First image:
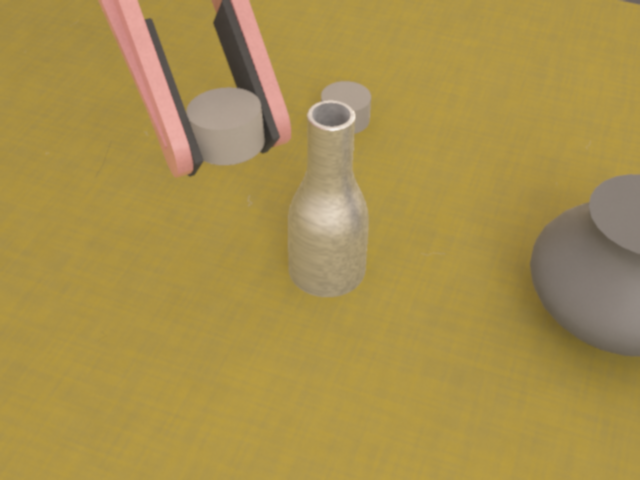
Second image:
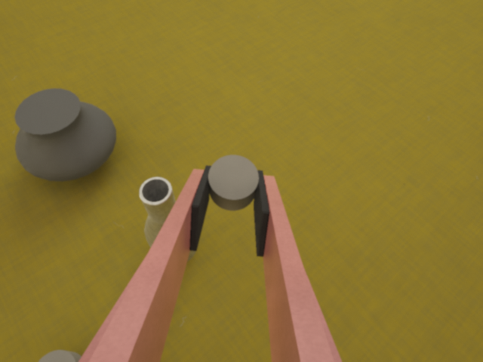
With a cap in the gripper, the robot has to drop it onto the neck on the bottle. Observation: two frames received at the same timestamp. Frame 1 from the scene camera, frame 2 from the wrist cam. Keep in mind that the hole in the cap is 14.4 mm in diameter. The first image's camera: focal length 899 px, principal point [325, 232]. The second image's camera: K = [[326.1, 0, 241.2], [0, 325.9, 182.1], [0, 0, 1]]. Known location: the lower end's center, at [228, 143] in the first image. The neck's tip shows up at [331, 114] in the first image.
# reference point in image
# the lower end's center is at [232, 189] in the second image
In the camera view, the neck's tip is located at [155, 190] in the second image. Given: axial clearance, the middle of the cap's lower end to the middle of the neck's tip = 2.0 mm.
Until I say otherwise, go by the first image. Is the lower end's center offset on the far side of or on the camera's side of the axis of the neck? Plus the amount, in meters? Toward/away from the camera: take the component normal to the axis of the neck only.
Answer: 0.015 m to the camera's side
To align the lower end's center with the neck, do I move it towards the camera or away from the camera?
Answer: away
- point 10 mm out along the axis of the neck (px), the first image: [332, 85]
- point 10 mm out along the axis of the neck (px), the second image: [150, 177]
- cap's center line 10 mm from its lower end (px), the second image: [233, 178]
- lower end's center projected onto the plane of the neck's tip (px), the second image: [232, 191]
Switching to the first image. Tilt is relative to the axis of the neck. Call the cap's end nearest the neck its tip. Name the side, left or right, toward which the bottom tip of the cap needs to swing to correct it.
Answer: left
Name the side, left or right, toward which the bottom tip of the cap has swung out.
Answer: right
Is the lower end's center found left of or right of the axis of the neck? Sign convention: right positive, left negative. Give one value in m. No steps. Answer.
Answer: -0.028
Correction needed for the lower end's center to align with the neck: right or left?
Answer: right
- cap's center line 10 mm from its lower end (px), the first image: [224, 112]
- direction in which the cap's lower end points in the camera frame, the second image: [-0.06, 0.44, 0.89]
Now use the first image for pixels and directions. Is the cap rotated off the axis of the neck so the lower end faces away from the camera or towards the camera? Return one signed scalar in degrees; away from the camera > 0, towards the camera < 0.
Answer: -3.5
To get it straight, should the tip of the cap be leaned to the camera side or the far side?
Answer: Lean it 3.5° to the far side.
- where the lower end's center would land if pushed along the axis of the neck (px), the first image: [229, 149]
